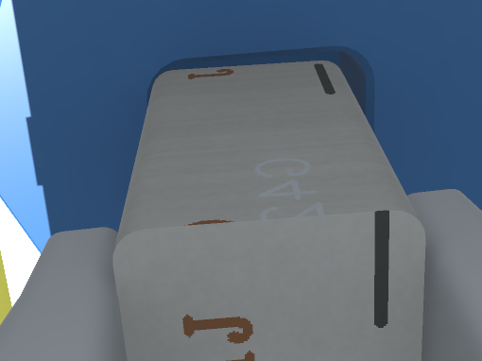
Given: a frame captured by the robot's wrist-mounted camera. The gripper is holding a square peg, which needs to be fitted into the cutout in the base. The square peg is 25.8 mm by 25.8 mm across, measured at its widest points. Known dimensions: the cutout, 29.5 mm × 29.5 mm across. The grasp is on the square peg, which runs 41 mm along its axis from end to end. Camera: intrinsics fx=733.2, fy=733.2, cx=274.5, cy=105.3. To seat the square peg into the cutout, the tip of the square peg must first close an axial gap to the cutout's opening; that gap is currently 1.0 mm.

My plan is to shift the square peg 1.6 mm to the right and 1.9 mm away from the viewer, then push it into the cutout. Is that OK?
No. Tilt the square peg's tail end 4° to the right, pivoting on its tip. Then make that move, and guide it straight in.
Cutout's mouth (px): (266, 158)
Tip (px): (252, 153)
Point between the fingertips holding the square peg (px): (265, 280)
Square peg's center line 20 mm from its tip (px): (261, 226)
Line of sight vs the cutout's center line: 26°
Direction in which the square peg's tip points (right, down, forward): [-0.08, -0.35, 0.93]
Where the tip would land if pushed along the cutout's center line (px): (251, 150)
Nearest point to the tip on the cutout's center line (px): (267, 161)
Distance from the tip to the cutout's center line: 2.4 mm
